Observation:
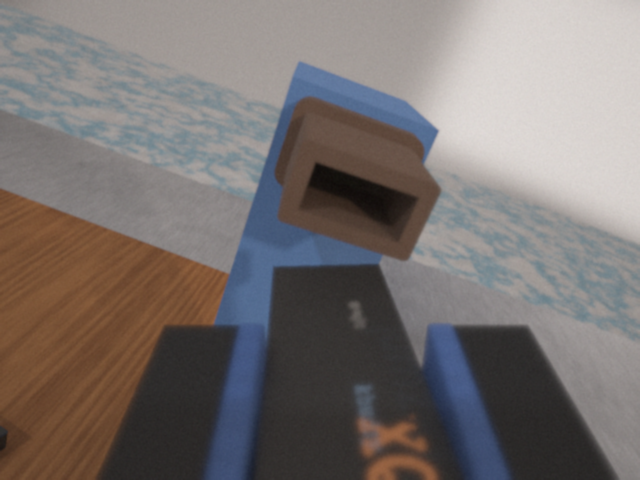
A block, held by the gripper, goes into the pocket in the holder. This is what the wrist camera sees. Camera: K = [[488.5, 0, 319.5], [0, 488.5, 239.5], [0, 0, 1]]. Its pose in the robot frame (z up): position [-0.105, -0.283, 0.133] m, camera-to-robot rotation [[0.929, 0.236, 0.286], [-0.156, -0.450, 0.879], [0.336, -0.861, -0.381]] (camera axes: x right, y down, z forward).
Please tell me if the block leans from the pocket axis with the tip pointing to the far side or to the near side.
Far side
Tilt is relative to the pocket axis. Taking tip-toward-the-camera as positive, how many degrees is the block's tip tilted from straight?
-2 degrees
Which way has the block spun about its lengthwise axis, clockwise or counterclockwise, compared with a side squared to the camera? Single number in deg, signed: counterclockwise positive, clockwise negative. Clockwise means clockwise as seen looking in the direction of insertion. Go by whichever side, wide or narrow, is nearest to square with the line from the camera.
-7
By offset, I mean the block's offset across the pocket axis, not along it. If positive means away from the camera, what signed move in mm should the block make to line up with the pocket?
-9.9 mm
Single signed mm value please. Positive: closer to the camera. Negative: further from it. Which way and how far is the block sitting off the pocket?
-9.9
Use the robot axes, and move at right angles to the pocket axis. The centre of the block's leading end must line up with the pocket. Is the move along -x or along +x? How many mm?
0.6 mm +x
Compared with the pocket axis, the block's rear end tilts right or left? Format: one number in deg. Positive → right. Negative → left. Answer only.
3
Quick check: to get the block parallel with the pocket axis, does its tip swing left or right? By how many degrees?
3 deg right
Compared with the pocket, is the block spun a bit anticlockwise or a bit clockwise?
anticlockwise
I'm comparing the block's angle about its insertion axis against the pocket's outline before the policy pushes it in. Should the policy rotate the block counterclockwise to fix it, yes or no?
No.
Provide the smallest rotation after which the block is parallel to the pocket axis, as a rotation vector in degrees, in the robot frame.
[3, -1, -2]
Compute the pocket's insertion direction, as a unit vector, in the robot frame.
[0.16, 0.99, 0.00]
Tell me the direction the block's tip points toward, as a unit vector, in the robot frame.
[0.13, 0.99, -0.06]
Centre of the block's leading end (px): (326, 285)
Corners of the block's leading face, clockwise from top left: (273, 265), (378, 262), (376, 304), (275, 307)
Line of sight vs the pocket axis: 20 deg
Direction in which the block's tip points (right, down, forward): [-0.05, -0.37, 0.93]
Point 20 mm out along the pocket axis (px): (374, 272)
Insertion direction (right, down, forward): [-0.01, -0.41, 0.91]
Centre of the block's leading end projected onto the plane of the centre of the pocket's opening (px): (325, 272)
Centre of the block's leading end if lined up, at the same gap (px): (360, 213)
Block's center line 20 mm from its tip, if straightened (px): (330, 383)
